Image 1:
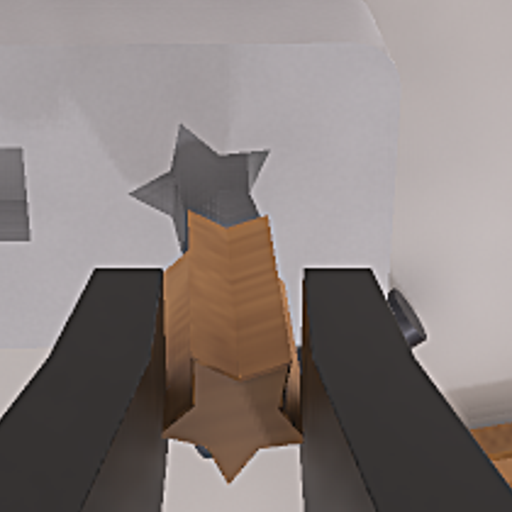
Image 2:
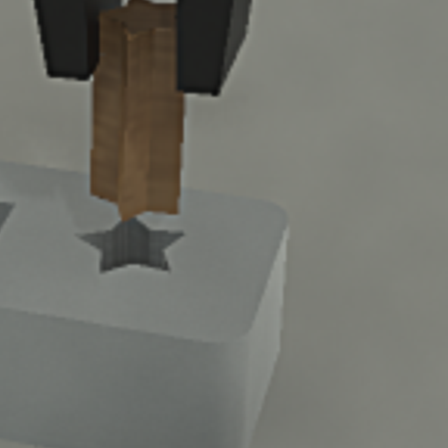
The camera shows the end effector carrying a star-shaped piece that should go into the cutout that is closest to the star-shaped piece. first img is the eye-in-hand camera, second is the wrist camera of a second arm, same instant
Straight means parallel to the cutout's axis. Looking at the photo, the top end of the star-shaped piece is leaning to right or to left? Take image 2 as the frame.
right

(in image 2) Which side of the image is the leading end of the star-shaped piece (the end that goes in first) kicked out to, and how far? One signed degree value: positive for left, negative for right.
2°

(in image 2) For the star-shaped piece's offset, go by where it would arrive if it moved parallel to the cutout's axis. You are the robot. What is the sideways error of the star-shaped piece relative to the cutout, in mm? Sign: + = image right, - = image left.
+1 mm

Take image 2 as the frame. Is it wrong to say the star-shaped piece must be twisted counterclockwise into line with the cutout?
Yes

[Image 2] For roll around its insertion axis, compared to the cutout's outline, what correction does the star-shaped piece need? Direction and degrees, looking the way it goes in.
Clockwise 13°

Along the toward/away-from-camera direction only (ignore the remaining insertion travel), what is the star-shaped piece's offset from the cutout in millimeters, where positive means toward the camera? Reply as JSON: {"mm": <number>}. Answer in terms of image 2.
{"mm": 4}
